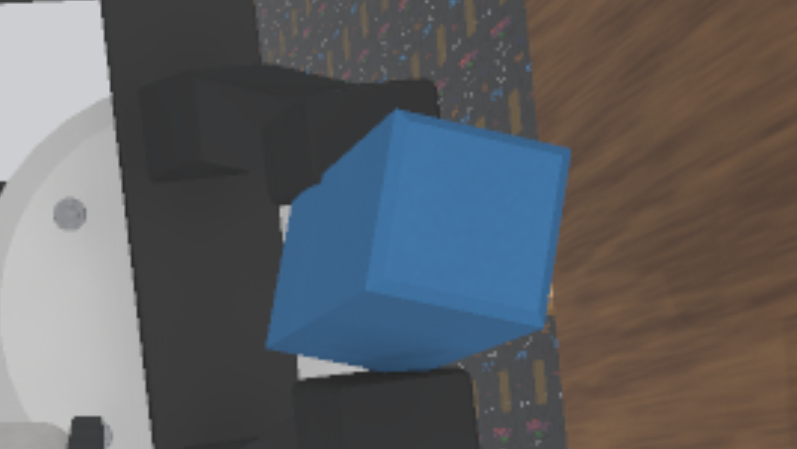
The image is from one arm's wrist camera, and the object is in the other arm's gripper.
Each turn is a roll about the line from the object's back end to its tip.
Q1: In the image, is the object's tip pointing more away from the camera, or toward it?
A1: Toward
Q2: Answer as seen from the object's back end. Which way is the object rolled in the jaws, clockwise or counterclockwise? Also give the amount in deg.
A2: Counterclockwise, 18°
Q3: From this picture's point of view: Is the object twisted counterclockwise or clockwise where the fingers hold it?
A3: Clockwise
